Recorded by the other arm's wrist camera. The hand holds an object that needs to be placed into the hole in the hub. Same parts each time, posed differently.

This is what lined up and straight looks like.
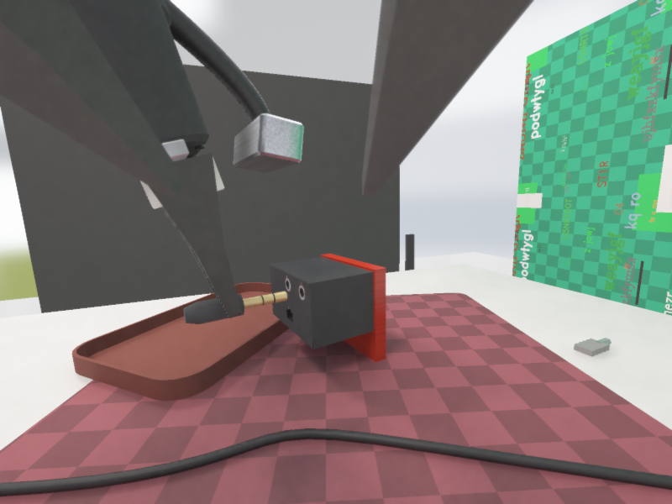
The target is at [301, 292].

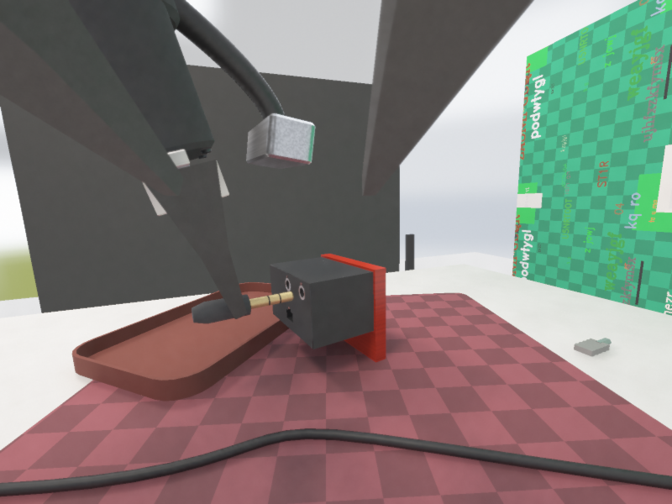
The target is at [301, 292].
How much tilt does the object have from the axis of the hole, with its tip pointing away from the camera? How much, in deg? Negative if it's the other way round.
0
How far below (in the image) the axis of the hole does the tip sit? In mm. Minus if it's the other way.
1
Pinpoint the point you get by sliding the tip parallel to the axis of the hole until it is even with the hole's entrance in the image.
[301, 294]

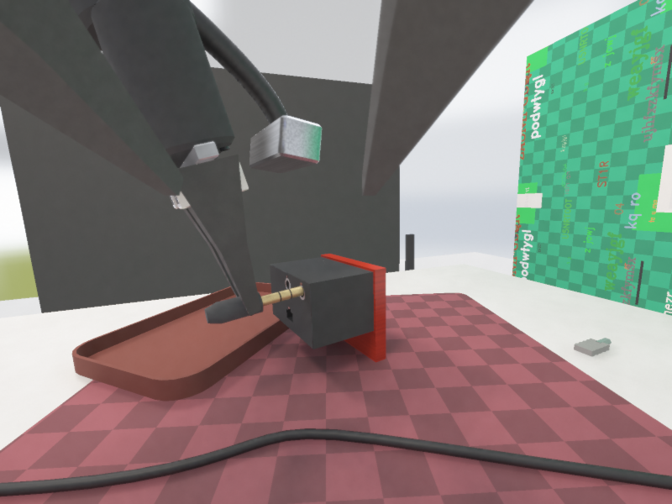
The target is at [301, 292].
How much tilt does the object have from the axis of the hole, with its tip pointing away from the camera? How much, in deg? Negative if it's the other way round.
-1
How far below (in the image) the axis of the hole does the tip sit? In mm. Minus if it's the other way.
-1
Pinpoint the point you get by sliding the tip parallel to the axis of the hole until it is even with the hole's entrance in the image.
[302, 290]

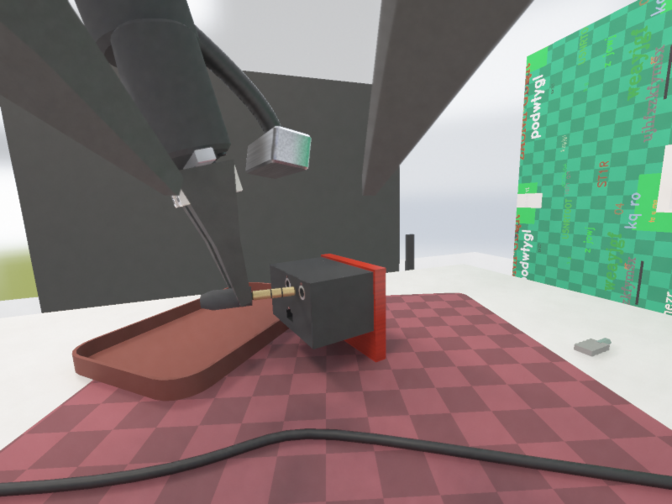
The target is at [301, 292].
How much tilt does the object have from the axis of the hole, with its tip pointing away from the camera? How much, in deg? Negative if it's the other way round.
-12
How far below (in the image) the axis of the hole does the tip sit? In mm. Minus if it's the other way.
-2
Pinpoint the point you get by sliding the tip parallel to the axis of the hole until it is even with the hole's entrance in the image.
[296, 290]
